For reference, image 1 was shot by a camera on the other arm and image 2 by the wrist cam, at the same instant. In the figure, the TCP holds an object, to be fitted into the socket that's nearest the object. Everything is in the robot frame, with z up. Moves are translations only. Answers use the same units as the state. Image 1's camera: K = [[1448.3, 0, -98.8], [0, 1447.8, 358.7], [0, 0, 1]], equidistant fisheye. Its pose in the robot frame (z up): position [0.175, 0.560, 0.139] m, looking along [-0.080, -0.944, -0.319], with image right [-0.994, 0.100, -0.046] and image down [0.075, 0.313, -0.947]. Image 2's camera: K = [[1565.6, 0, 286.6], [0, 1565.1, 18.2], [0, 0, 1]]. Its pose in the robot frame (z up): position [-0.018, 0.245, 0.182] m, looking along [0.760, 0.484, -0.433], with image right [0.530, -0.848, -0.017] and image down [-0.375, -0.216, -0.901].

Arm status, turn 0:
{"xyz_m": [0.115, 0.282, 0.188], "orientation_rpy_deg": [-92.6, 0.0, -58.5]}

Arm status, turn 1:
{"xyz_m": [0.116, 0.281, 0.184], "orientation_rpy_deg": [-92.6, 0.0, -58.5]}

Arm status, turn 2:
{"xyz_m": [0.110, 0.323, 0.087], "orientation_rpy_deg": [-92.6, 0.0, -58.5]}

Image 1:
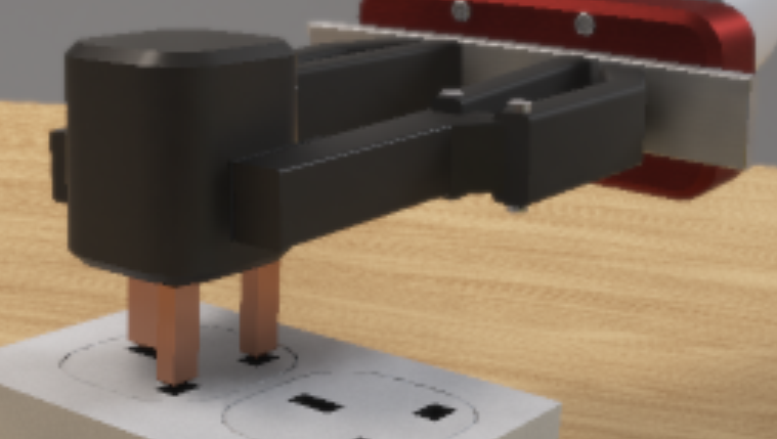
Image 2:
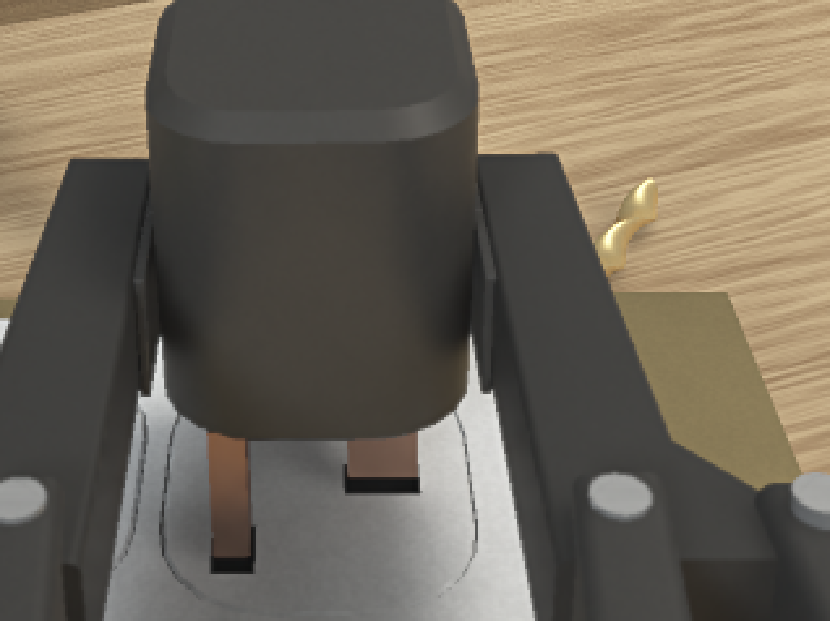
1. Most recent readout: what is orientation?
[-92.6, 0.0, -58.5]
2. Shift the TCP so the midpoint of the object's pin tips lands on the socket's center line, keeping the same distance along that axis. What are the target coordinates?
[0.110, 0.323, 0.087]
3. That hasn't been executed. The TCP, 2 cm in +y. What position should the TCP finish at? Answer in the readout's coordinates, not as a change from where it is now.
[0.110, 0.343, 0.087]
